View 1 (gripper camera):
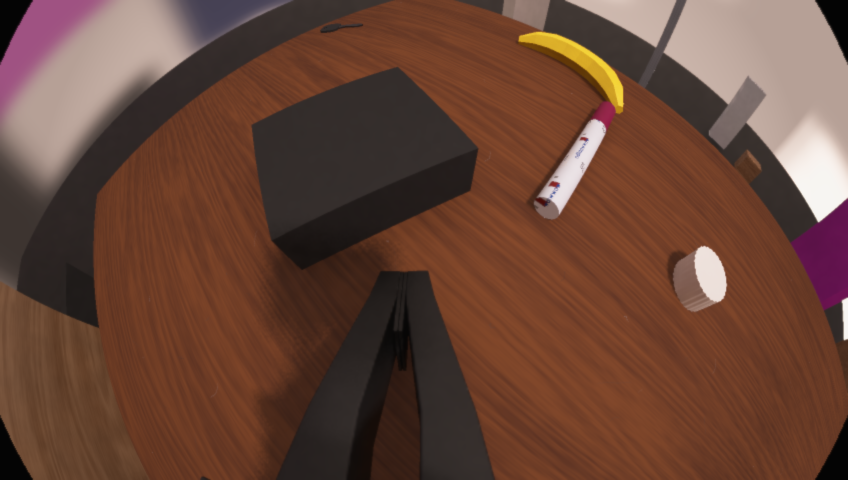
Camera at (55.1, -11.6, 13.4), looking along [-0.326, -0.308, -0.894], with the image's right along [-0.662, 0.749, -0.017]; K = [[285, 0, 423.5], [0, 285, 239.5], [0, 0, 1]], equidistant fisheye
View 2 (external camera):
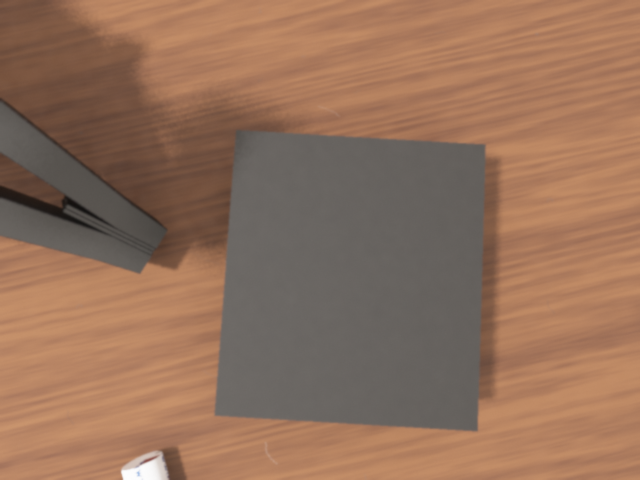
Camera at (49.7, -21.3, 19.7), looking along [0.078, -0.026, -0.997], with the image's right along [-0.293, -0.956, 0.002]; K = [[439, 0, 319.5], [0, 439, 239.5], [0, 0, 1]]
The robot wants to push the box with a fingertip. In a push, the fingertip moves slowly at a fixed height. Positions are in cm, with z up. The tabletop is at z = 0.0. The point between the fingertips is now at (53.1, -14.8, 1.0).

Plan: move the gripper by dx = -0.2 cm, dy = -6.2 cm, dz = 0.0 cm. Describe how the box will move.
It slides, and turns clockwise by about 20° (seen from above).

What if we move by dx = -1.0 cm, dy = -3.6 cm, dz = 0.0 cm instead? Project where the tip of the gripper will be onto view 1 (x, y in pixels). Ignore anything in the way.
(367, 231)
